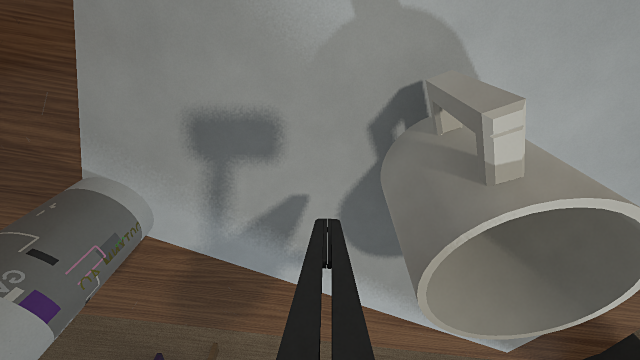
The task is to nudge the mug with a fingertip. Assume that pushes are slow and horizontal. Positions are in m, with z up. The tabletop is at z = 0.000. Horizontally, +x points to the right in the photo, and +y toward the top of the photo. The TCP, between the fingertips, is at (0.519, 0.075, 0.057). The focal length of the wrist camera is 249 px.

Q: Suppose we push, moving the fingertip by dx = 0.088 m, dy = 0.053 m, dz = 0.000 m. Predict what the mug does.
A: It slides, and turns clockwise by about 30° (seen from above).
